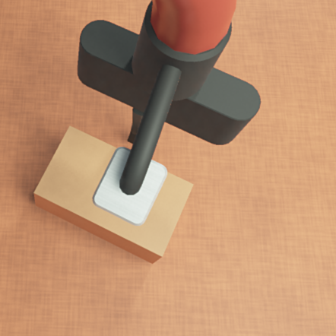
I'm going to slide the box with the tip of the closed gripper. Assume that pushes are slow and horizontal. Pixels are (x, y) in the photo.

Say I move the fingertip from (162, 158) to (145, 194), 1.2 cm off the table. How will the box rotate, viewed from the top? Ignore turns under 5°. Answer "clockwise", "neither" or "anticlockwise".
clockwise
